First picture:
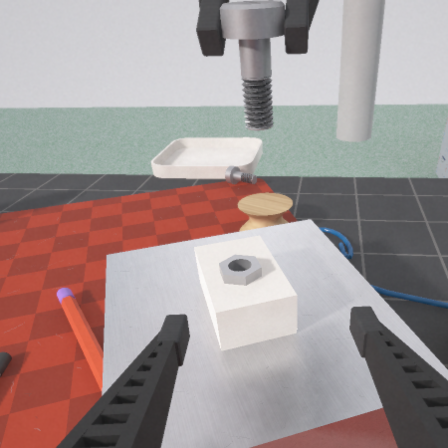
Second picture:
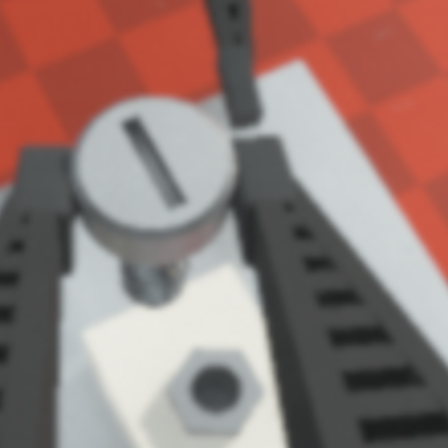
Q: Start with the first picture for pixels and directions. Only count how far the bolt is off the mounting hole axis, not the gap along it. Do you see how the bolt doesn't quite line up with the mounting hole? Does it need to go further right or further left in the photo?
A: It needs to go further left.
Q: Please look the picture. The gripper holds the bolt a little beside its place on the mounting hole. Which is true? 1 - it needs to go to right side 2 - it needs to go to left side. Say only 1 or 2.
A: 2
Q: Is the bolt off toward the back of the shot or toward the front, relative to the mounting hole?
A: Toward the front
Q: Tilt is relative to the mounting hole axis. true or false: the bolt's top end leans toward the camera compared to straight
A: true
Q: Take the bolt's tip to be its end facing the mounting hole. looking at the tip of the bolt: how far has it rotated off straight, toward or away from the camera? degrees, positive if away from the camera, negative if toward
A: +2°
